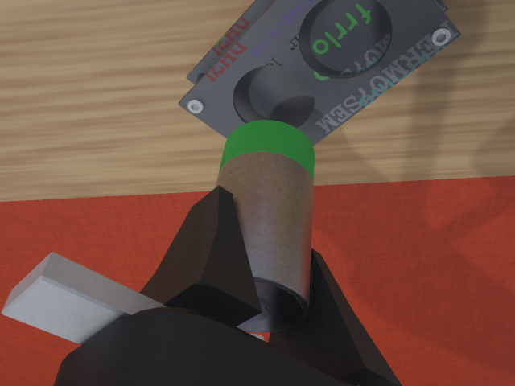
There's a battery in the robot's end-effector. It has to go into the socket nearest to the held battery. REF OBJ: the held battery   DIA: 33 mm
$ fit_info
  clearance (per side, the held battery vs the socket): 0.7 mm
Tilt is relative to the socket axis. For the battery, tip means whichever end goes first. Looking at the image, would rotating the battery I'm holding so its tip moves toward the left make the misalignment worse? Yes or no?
No
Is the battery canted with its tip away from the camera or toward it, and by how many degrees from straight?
Tip toward the camera, 3°
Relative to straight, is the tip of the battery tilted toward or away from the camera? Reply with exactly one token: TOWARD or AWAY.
TOWARD
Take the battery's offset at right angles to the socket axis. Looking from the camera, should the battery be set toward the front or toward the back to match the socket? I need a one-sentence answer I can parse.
It should be set toward the back.
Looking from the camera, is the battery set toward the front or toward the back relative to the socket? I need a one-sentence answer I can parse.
It is set toward the front.
